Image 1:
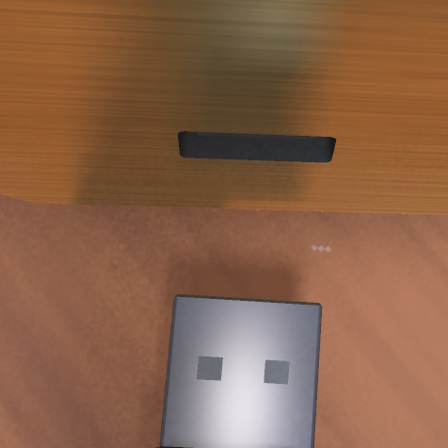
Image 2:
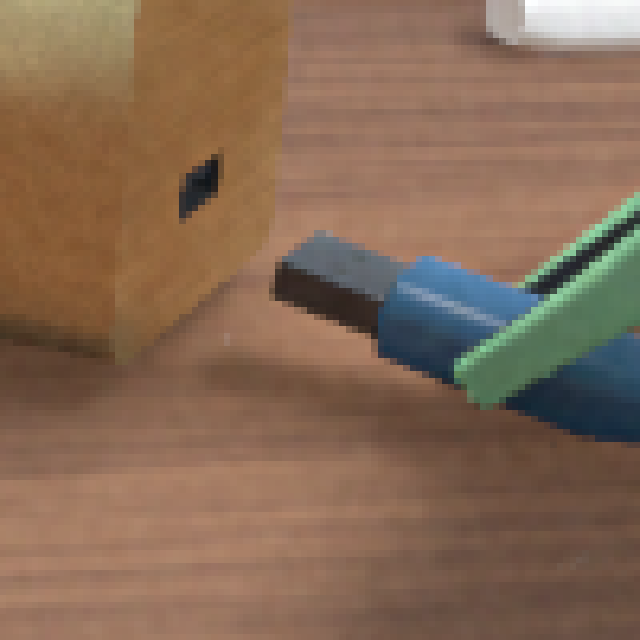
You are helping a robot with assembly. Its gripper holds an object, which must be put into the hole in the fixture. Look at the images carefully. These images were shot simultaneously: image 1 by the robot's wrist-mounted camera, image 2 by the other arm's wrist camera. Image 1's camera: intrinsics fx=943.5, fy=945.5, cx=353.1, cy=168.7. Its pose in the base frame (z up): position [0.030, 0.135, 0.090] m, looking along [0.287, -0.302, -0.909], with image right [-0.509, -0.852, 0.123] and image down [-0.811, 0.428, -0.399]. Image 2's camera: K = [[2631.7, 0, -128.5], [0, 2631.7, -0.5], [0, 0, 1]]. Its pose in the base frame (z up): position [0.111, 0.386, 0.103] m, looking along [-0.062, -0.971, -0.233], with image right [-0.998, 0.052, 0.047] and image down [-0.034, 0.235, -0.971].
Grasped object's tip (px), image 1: (248,301)
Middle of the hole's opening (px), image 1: (257,147)
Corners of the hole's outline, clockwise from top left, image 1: (177,130), (337,137), (330,163), (180,157)
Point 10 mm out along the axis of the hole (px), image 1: (253,265)
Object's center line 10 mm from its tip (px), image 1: (239,425)
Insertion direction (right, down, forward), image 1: [-0.02, -0.92, 0.40]
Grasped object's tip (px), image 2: (293,262)
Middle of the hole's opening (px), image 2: (200,186)
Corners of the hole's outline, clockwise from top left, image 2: (181,178), (221,149), (218,194), (177,224)
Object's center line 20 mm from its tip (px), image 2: (471,332)
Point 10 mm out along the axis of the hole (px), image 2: (289,203)
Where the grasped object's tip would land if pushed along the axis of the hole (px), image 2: (195,243)
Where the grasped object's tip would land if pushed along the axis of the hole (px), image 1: (252,178)

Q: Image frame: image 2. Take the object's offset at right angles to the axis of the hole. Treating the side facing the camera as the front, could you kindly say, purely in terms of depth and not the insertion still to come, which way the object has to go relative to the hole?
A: Toward the front

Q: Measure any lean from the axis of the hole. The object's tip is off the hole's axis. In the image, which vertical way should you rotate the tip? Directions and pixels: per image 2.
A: Down

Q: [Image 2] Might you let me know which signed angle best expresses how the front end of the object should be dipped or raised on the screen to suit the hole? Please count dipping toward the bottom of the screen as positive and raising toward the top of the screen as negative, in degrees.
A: +9.9°

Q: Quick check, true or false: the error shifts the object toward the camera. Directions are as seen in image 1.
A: False

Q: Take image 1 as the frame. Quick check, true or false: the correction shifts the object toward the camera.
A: True
